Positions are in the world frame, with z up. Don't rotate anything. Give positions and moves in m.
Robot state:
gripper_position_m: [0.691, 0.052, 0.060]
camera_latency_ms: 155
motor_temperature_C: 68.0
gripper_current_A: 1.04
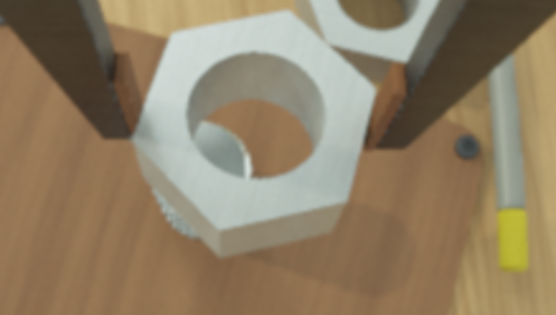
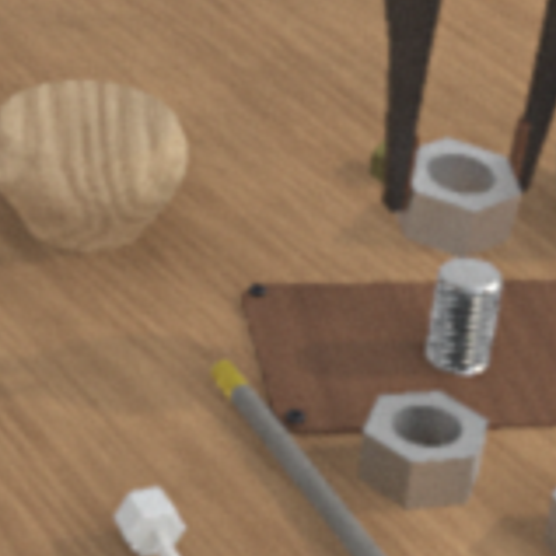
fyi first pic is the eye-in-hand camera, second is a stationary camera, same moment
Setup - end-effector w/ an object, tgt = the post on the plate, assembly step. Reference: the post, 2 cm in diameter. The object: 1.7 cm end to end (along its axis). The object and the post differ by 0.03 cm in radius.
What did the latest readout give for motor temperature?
68.0 C
